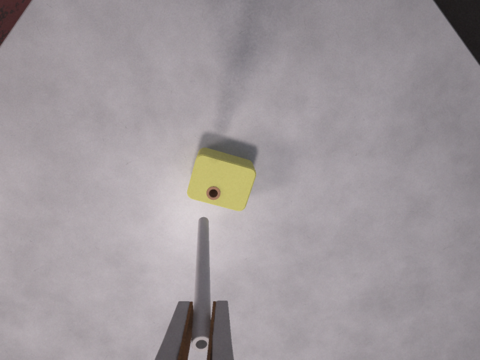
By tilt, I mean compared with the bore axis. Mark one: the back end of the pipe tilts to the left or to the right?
right
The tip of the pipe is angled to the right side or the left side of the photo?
It is angled to the left side.
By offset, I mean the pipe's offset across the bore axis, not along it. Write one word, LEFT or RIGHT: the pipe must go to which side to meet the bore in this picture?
RIGHT
